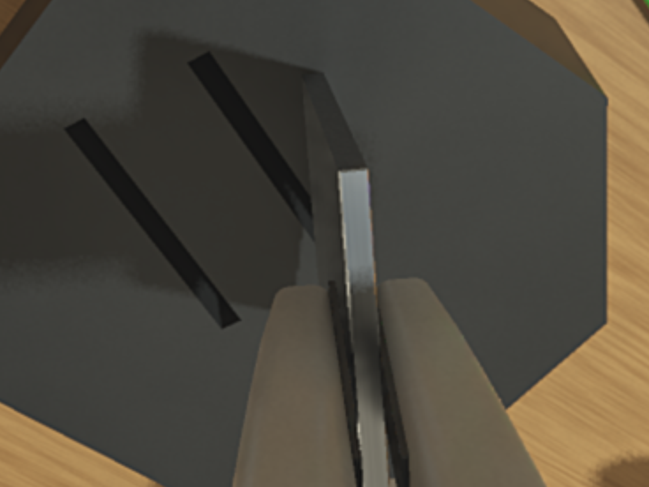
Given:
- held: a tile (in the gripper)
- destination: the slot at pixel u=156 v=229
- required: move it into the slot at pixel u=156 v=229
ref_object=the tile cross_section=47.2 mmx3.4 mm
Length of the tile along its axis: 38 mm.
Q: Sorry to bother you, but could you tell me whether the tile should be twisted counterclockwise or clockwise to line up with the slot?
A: Counterclockwise
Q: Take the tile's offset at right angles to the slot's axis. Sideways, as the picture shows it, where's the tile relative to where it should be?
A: Too far right
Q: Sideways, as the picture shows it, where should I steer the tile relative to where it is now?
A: Further left
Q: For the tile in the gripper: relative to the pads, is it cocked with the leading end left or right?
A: left
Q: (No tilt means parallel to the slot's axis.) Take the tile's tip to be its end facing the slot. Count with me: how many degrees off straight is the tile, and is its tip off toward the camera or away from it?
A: 14 degrees, away from the camera.
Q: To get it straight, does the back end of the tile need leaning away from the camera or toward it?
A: Away from the camera
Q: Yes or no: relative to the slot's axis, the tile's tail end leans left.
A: no
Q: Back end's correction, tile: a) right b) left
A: b
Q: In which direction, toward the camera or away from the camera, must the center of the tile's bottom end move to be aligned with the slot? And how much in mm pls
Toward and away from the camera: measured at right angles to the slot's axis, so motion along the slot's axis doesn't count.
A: away, 6 mm
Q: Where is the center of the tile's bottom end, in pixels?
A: (323, 218)
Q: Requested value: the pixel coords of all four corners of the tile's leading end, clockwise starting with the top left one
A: (301, 74), (323, 72), (345, 354), (324, 356)
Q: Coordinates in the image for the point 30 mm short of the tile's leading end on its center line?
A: (355, 319)
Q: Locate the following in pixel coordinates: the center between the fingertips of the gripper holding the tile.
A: (351, 307)
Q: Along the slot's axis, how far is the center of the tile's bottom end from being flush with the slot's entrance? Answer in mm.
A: 6 mm
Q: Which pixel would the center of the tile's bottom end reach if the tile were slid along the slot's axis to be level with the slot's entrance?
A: (320, 196)
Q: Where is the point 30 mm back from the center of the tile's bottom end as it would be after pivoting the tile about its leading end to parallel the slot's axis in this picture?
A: (345, 366)
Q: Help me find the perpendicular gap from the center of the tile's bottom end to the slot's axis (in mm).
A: 27 mm
